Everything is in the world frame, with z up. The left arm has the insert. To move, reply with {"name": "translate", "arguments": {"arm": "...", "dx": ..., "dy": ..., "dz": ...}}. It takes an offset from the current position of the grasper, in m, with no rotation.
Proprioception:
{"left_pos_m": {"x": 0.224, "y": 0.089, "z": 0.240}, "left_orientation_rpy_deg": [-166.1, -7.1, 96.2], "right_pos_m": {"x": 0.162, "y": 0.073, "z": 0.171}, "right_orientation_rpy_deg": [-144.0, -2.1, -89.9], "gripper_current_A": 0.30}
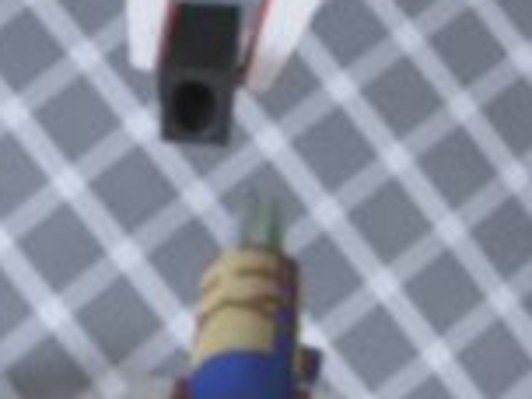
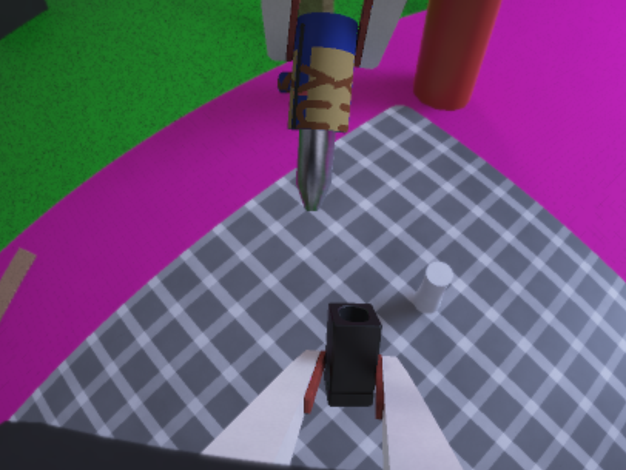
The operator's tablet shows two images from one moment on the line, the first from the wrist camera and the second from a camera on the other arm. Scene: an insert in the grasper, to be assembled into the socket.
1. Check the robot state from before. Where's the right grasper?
{"x": 0.162, "y": 0.073, "z": 0.171}
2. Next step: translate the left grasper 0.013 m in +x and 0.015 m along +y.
{"name": "translate", "arguments": {"arm": "left", "dx": 0.013, "dy": 0.015, "dz": 0.000}}
